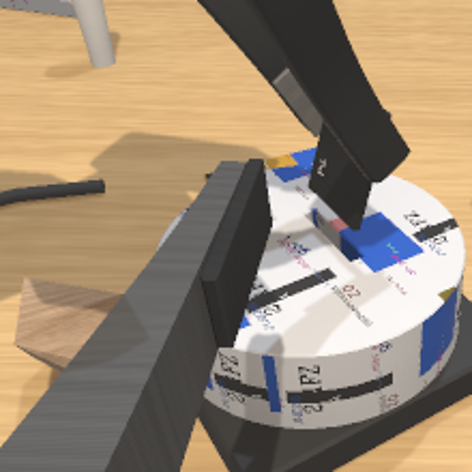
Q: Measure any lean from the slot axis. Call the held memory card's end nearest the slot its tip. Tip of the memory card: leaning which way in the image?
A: Left
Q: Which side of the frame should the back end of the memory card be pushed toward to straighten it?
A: Left
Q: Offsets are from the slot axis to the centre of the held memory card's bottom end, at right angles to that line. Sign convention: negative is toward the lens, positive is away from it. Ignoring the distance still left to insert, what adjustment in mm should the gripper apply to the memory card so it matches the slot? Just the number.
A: 1.9
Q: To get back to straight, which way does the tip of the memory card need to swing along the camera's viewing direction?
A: Away from the camera
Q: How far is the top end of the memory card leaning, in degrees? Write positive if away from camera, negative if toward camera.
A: +7.9°
